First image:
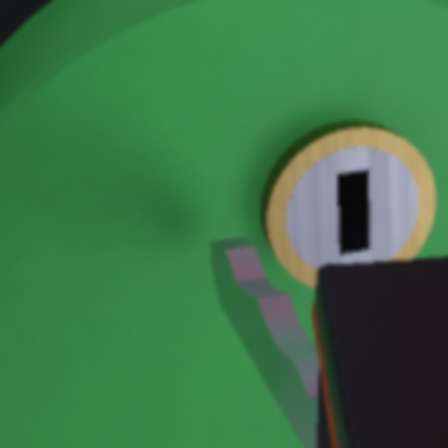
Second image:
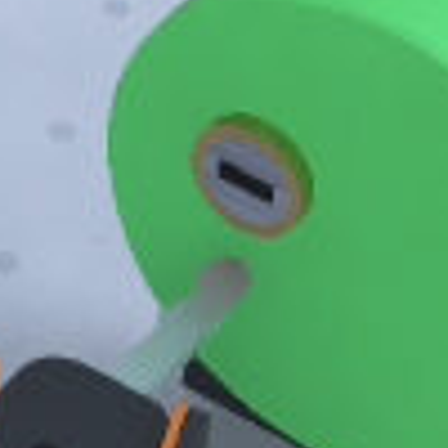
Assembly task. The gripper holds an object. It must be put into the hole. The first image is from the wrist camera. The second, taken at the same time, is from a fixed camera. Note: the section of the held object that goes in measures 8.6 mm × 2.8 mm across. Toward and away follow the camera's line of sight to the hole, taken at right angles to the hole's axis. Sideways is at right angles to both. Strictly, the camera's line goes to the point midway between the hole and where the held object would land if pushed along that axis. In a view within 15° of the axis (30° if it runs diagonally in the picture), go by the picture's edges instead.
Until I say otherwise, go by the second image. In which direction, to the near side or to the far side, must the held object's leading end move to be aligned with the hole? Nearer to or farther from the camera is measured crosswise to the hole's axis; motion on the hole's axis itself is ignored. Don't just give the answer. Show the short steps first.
The second image: tip at (236, 266), hole at (245, 181)
The first image: tip at (224, 251), hole at (353, 212)
Let g be the gap along the axis, d the offset away from the second image's camera, and s the offset downward in the second image
s ≈ 7.7 mm
In the second image it looks 9.3 mm out along the axis: 0.76 g + 0.66 d - 0.01 s = 9.3
In the first image it looks -5.8 mm out along the axis: 0.46 g - 0.8 d + 0.39 s = -5.8
Solving: g = 1.9 mm, d = 12.1 mm
So: near side
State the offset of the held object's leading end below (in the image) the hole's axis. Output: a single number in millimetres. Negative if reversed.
+7.7
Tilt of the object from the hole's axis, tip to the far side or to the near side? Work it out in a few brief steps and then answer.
If it were straight, the object would be seen about 50° from end-on
It's seen about 46° from end-on
Its rear end leans 50 - 46 = 4° to the near side, so its tip points to the far side
So: far side
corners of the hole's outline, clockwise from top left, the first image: (335, 173), (368, 168), (371, 249), (338, 255)
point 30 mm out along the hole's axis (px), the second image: (125, 297)
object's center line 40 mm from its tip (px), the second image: (89, 416)
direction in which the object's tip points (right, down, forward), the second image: [0.58, -0.55, 0.60]
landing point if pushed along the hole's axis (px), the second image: (243, 259)
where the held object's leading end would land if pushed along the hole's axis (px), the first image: (220, 244)
